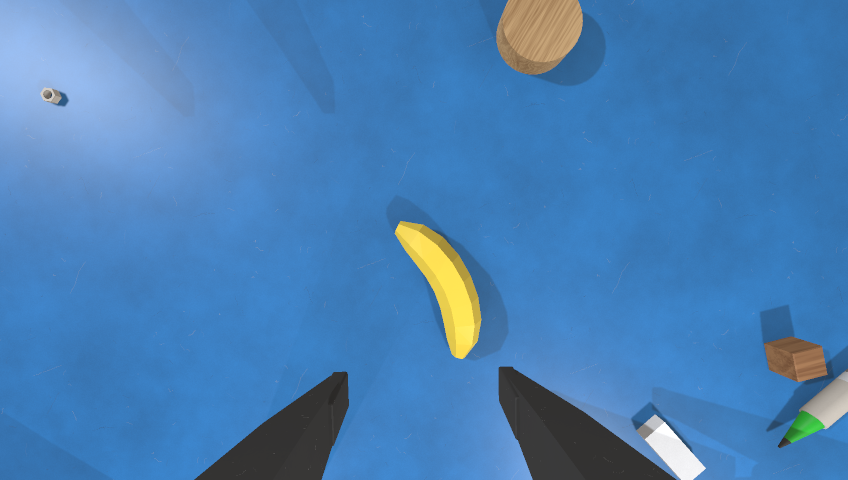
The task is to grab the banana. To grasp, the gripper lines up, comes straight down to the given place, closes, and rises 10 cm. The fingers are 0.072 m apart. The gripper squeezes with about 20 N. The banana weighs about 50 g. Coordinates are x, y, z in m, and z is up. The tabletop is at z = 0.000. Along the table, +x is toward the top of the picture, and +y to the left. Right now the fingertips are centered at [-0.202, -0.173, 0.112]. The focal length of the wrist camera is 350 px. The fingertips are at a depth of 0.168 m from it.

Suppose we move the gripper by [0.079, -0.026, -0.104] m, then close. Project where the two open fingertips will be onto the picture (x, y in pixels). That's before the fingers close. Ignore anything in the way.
[409, 222] and [503, 220]

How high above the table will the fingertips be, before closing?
0.008 m

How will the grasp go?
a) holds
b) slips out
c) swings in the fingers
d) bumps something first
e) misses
d

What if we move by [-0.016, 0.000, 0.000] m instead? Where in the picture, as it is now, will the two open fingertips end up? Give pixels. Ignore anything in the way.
[348, 420] and [497, 415]

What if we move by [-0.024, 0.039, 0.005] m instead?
[263, 444] and [417, 438]

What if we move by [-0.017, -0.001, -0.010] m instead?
[354, 413] and [495, 408]

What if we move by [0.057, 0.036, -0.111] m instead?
[329, 250] and [421, 248]
